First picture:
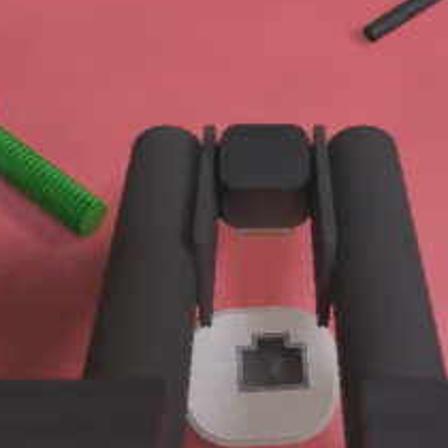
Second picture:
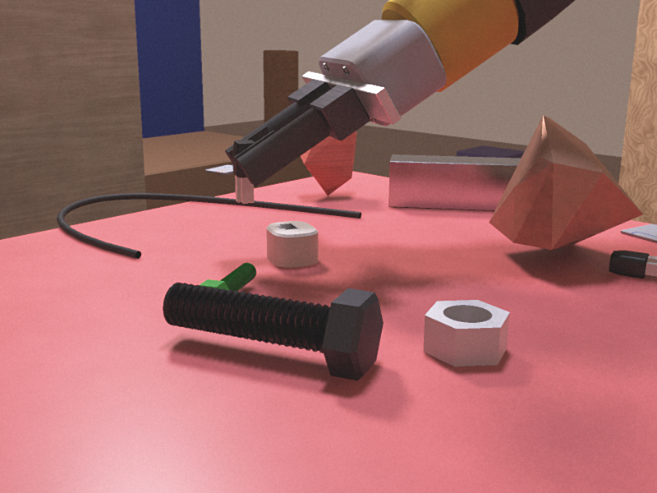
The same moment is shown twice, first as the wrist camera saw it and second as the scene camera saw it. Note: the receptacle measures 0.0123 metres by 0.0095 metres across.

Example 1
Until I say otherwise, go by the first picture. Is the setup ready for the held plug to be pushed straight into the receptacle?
Not yet. Roll the held plug 3 degrees counterclockwise, as seen from its top. Shift the held plug 2 mm right and 26 mm down in the image. Then slide it straight in.
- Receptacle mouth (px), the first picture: (272, 367)
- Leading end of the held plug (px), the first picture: (264, 220)
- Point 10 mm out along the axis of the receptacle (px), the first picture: (272, 361)
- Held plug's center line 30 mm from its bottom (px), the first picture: (264, 164)
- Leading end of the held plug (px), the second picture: (246, 200)
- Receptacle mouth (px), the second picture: (288, 226)
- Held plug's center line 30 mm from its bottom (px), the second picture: (244, 148)
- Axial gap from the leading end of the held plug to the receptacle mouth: 18 mm
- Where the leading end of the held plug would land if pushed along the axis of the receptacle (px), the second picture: (246, 230)
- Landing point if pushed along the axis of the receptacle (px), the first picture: (264, 243)
